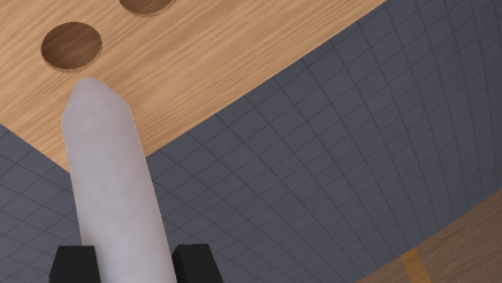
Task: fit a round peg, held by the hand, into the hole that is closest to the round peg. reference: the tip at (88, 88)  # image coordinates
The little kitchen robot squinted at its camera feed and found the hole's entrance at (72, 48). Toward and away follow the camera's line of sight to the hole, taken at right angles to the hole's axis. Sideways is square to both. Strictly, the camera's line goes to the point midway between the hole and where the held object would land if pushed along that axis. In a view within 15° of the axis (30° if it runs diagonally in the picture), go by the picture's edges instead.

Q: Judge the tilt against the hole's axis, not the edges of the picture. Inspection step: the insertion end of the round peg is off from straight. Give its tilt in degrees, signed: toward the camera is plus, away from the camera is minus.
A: 6°

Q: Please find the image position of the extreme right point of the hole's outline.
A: (101, 40)

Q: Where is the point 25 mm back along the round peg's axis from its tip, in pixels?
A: (103, 148)

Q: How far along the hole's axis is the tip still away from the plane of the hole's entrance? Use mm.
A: 22.8 mm

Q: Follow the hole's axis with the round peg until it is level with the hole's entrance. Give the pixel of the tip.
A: (76, 48)

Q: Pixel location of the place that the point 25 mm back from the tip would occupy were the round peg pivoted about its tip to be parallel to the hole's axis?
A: (103, 142)
